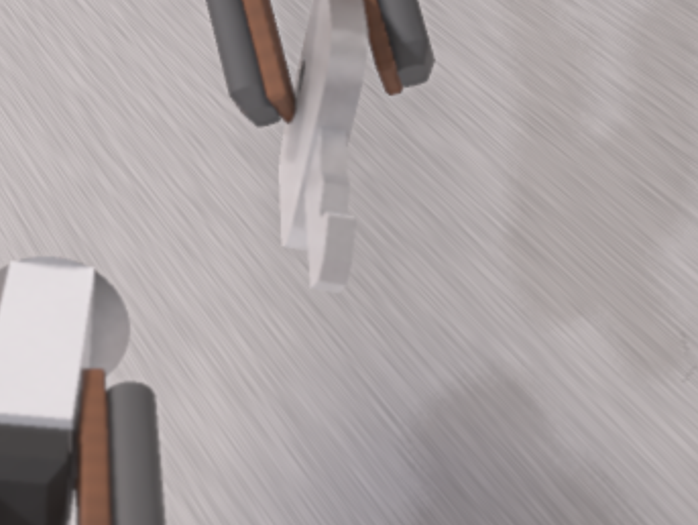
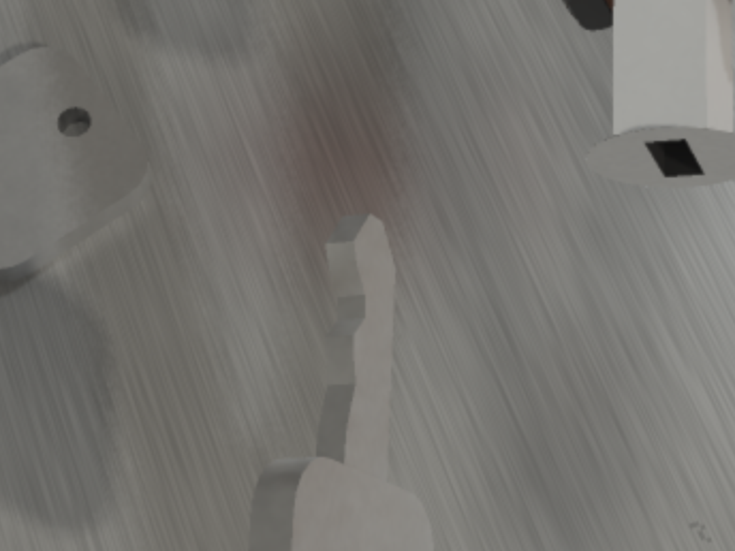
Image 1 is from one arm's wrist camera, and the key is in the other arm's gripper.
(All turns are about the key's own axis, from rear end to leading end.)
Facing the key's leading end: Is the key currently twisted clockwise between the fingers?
yes

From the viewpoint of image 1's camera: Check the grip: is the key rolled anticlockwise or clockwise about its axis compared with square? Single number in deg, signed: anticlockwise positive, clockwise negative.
-27.5

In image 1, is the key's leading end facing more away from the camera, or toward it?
toward

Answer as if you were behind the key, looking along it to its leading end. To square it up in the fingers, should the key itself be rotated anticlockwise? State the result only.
no

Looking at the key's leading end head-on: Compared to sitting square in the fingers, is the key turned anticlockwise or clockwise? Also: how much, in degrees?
27.5° clockwise
